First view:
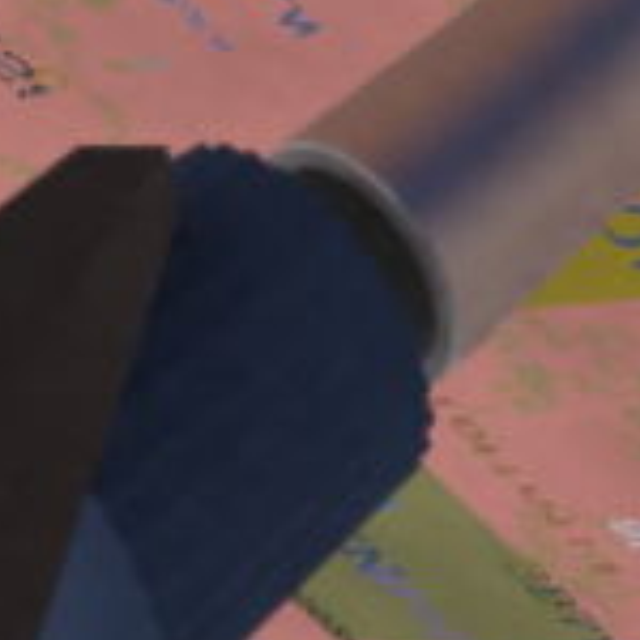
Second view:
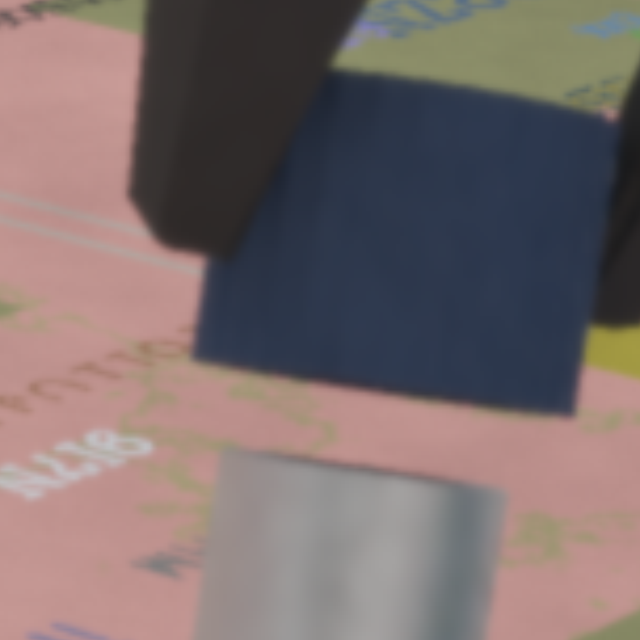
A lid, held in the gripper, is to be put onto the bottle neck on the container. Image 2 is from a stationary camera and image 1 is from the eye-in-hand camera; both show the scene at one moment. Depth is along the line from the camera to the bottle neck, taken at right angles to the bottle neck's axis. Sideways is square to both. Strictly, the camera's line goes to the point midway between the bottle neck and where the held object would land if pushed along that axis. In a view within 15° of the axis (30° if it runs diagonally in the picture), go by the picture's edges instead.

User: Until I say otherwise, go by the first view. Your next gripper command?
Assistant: It's lined up and straight, so guide it straight on.
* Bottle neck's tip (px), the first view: [352, 268]
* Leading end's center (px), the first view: [290, 315]
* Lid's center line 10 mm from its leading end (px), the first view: [145, 437]
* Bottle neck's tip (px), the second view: [365, 467]
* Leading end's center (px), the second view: [382, 389]
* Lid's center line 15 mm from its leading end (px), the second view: [420, 135]
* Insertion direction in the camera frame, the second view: [-0.15, 0.99, 0.05]
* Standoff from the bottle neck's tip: 4.7 mm
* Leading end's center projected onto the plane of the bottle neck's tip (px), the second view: [370, 468]
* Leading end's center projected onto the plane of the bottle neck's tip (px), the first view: [351, 264]
